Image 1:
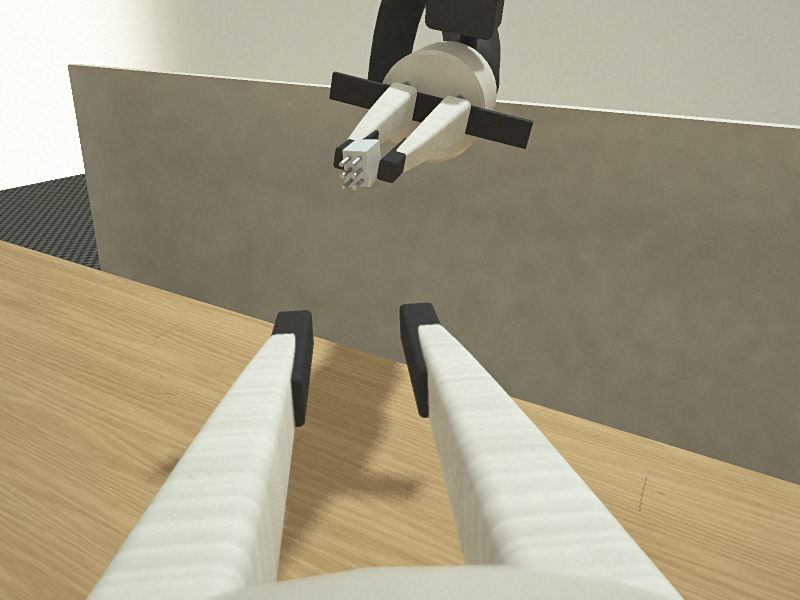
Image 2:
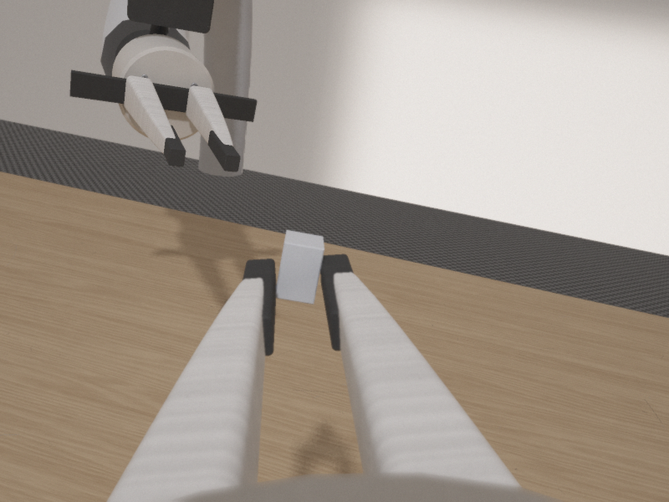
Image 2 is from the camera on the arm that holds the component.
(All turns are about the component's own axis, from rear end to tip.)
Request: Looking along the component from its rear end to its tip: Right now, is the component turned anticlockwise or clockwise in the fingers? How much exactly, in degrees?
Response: 13° clockwise
